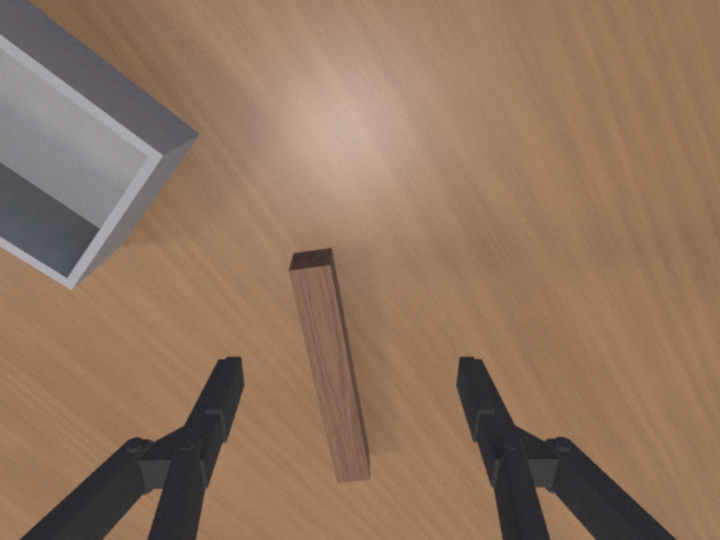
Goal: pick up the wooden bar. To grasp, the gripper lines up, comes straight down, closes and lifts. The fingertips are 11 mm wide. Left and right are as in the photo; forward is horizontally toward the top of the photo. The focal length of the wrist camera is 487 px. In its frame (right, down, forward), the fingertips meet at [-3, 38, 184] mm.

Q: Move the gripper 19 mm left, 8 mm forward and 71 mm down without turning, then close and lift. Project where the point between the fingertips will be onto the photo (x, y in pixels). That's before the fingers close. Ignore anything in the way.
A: [313, 272]

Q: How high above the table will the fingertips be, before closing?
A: 16 mm

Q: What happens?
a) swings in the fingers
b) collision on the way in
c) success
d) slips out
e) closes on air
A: c

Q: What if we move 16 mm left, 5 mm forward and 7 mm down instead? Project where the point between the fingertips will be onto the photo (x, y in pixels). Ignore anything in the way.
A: [309, 350]

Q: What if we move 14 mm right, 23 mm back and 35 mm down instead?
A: [382, 365]
